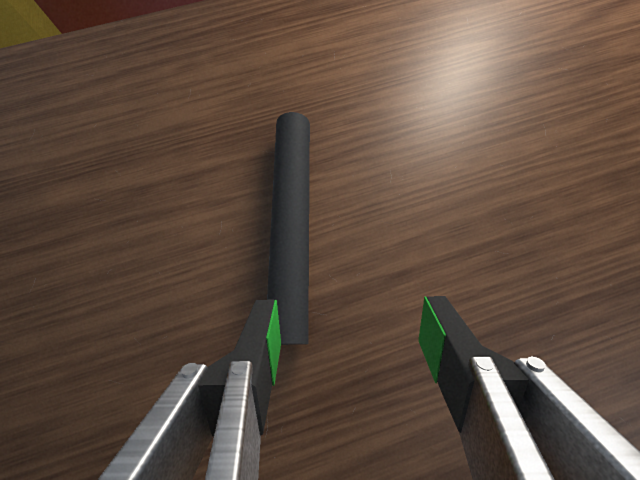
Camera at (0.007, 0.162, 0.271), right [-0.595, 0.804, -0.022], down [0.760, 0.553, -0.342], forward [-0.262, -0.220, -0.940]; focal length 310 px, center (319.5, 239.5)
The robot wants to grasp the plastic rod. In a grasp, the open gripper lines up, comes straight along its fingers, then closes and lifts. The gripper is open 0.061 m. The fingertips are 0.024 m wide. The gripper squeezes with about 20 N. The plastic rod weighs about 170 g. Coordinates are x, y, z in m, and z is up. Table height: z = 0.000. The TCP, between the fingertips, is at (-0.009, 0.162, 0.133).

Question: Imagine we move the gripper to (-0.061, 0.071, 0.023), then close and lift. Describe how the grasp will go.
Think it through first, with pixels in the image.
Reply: Open fingertips: (254, 220) and (323, 219)
Their height above the table: 0.023 m
Way in: clear.
The fingers overlap it by 0.028 m from their tips.
Width at the pads: 0.033 m
Once gripped, the pads press on it head-on.
Weight: about 170 g
Center of mass: (290, 219)
The pads can hold that.
Answer: It's held firmly, and lifts cleanly.

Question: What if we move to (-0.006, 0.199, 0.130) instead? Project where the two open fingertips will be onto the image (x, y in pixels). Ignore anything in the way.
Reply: (344, 385) and (493, 383)

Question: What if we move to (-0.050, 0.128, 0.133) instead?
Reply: (278, 210) and (402, 207)
